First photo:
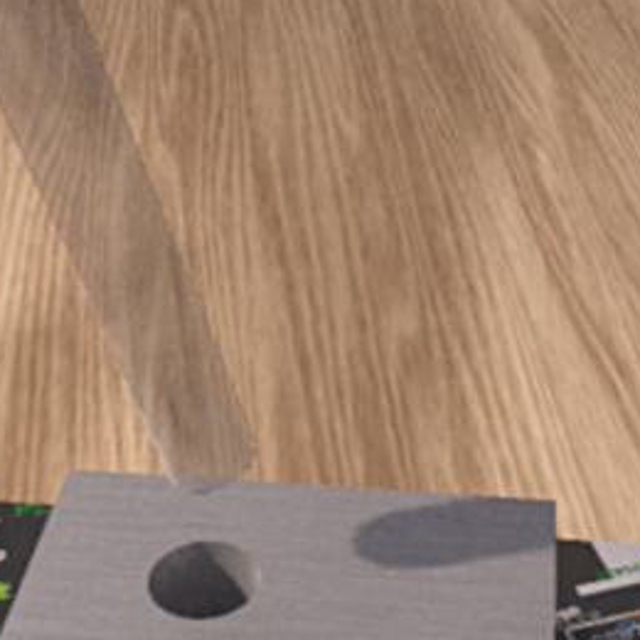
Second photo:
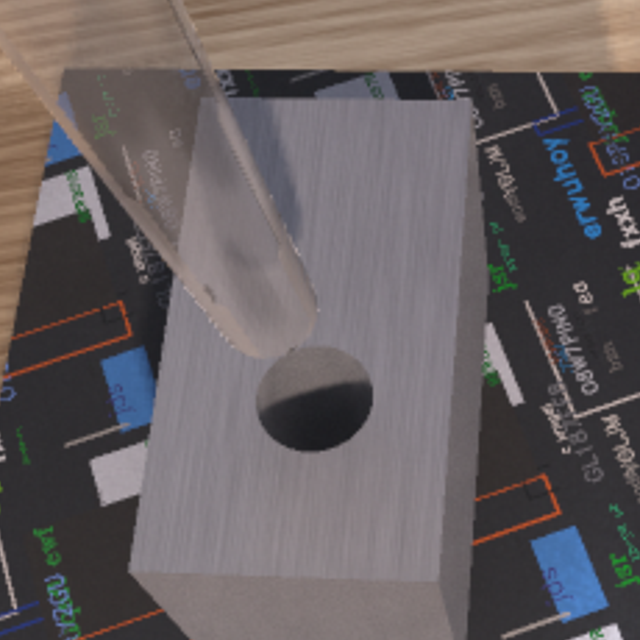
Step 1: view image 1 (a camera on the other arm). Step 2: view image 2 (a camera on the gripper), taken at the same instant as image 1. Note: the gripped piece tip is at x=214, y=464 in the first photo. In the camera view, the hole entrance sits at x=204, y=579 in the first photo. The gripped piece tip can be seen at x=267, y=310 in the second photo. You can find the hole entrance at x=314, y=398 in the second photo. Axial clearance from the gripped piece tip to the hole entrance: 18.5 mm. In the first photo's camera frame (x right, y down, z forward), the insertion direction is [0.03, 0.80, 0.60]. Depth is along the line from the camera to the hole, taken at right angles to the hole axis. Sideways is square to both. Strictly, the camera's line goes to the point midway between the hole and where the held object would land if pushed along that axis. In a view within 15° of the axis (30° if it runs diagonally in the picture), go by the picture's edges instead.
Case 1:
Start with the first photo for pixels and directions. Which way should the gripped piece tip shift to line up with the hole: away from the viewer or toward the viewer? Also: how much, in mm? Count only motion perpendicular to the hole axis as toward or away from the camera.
2.0 mm toward
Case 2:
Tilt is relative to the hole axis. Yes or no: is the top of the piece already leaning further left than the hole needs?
yes
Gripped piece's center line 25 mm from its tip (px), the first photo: x=150, y=313
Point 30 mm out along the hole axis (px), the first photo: x=186, y=406
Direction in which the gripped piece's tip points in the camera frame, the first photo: [0.27, 0.76, 0.60]
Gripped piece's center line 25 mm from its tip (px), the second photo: x=224, y=239
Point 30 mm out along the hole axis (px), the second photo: x=268, y=276
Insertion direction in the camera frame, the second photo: [0.05, 0.34, 0.94]
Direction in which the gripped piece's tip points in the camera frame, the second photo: [0.01, 0.11, 0.99]
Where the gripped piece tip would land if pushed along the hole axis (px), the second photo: x=296, y=381
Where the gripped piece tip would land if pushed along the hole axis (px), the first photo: x=224, y=566
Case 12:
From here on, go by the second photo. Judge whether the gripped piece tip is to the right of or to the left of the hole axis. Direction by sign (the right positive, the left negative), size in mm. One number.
-1.5
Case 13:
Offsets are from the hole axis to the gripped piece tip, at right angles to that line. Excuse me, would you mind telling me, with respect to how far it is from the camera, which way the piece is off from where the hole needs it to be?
Too far from the camera
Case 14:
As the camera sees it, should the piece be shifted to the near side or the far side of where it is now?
the near side
